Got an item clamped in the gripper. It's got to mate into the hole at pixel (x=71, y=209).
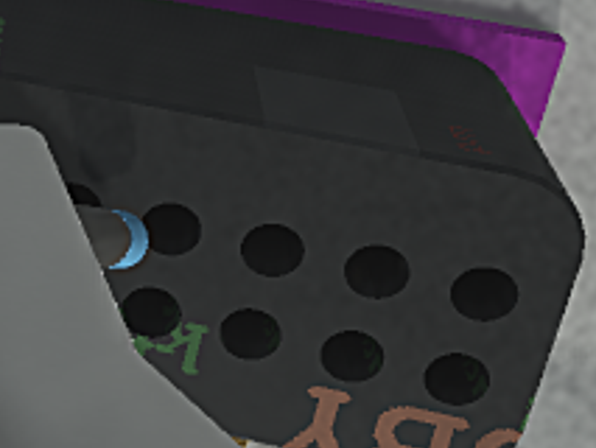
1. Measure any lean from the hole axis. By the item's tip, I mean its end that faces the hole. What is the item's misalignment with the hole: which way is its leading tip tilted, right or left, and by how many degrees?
Right, 12.6 degrees
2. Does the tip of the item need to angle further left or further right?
Further left
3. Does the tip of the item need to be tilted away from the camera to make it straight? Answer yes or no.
no
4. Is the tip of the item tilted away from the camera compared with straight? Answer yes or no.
yes
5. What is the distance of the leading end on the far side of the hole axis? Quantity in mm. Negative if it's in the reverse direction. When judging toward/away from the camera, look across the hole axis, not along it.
2.2
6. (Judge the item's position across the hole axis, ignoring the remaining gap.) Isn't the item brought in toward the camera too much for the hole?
No
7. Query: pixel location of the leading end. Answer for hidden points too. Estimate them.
[120, 239]
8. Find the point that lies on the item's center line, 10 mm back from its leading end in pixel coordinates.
[103, 238]
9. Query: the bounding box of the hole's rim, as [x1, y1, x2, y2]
[41, 182, 102, 235]
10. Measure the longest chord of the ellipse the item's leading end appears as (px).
43
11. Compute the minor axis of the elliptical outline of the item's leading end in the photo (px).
41
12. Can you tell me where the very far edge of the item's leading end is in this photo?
[117, 259]
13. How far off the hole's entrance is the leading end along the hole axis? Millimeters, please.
3.6 mm
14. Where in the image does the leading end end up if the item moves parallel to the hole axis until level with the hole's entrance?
[120, 226]
